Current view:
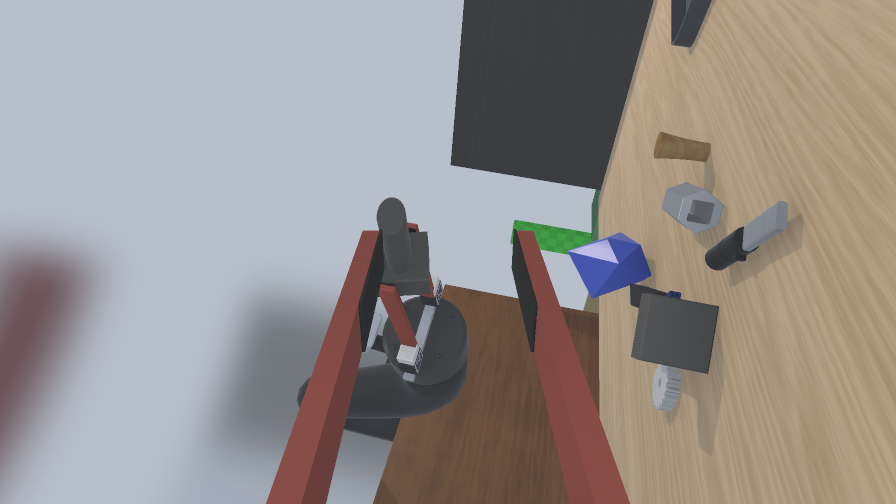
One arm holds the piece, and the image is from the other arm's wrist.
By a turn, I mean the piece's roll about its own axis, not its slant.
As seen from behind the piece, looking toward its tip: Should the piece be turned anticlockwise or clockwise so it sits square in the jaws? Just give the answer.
anticlockwise
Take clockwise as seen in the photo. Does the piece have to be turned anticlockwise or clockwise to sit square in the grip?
clockwise
